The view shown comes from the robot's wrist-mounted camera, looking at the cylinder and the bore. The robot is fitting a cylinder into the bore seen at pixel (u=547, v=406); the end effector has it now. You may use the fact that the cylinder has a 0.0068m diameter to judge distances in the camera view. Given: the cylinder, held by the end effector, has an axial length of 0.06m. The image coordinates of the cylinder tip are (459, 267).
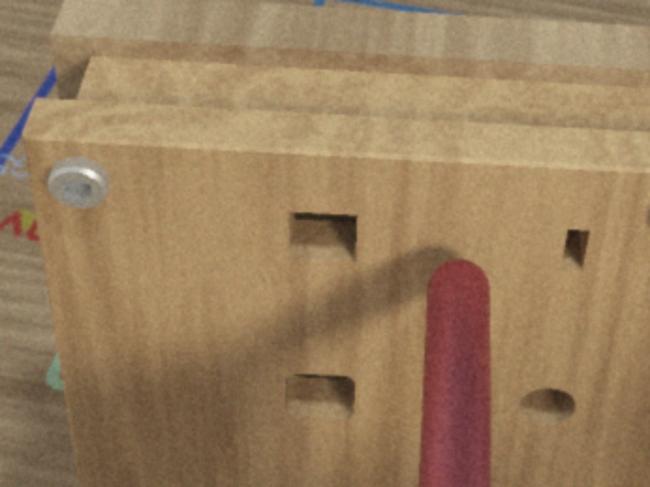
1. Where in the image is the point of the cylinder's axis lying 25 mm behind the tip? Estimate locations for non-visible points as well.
(455, 465)
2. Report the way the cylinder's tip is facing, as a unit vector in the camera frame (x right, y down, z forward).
[0.00, -0.61, 0.79]
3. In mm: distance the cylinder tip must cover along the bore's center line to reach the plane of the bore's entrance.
2.3 mm
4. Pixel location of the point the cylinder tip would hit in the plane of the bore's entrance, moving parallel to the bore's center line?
(459, 252)
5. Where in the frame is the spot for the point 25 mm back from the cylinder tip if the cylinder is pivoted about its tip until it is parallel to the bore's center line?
(457, 466)
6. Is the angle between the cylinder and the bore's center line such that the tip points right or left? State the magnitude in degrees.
right, 1°
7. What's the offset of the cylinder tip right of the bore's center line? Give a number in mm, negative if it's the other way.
-9.7
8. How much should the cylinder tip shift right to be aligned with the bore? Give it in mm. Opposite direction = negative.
9.7
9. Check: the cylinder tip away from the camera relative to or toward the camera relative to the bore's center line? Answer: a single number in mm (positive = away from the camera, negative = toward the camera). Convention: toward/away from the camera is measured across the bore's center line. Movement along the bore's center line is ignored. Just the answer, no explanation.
-27.8
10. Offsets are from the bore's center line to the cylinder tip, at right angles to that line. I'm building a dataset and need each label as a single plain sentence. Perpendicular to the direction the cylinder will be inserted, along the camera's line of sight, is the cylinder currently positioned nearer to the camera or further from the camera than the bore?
It is positioned nearer to the camera.
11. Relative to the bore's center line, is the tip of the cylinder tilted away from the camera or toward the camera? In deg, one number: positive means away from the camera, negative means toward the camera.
0
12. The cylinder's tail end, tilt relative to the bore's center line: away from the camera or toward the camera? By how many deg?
0°
